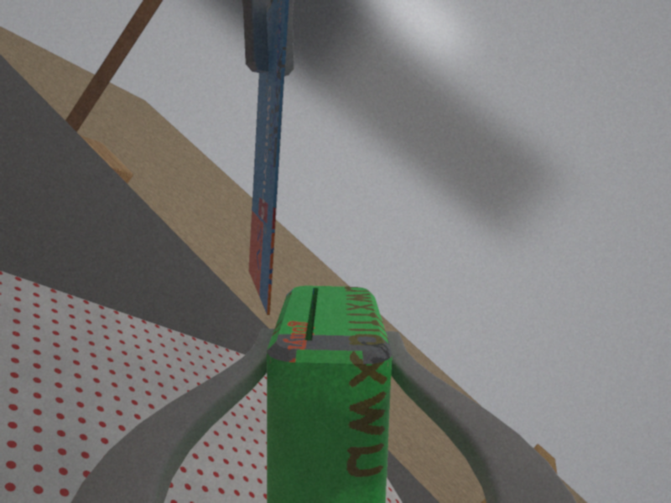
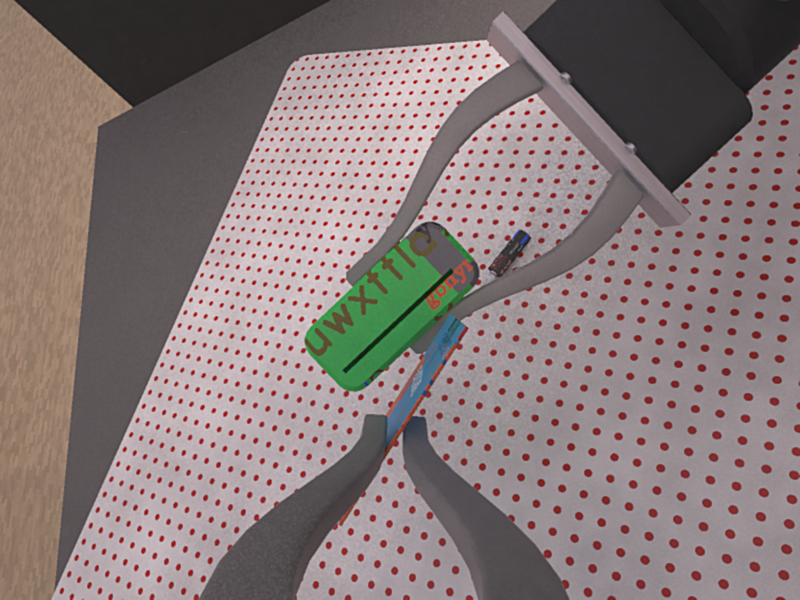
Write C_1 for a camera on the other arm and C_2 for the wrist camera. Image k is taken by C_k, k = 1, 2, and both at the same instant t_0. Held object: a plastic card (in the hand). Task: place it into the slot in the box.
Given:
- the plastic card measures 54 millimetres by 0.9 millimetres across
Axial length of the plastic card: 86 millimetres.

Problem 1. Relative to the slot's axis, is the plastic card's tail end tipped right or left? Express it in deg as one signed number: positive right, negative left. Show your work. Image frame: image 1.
Tip at [257, 289]
50 mm back along its center line: [266, 129]
If it were straight, that would be at [257, 128]
The difference has a component of 9.4 px right
At about 3.34 px/mm, that's 9.4 / 3.34 = 2.8 mm
Its tail end leans asin(2.8 / 50) = 3° that way, so its tip points left
=> 3
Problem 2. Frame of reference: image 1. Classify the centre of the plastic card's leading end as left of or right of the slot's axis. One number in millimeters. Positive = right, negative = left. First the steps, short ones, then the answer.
Tip at [257, 289], slot at [312, 309]
Gap along the axis ≈ 3.1 mm
Pushed straight in, it lands at [257, 299]
Its miss has a component of 55.2 px left
Scale that way ≈ 3.25 px/mm
Offset = 55.2 / 3.25 = 17.0 mm
=> -17.0
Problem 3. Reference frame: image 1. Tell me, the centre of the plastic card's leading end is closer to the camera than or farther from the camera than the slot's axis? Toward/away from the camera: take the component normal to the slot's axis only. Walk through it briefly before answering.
Tip at [257, 289], slot at [312, 309]
Gap along the axis ≈ 3.1 mm
Pushed straight in, it lands at [257, 299]
Its miss has a component of 10.2 px farther from the camera
Scale that way ≈ 0.88 px/mm
Offset = 10.2 / 0.88 = 11.6 mm
=> farther
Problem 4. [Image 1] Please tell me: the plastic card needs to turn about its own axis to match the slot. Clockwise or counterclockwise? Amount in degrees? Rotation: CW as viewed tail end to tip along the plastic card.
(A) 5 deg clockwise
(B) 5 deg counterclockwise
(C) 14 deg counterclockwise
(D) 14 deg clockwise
D
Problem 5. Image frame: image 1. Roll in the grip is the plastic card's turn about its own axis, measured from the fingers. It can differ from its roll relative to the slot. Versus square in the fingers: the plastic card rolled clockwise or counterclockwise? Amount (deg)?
clockwise, 30 deg
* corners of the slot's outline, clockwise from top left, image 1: [313, 287], [318, 288], [312, 340], [304, 339]
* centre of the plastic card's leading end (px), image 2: [411, 376]
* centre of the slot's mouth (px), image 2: [397, 321]
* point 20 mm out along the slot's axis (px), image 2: [397, 326]
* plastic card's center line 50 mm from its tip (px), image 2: [407, 400]
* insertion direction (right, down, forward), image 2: [0.02, -0.05, 1.00]
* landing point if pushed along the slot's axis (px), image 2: [411, 375]
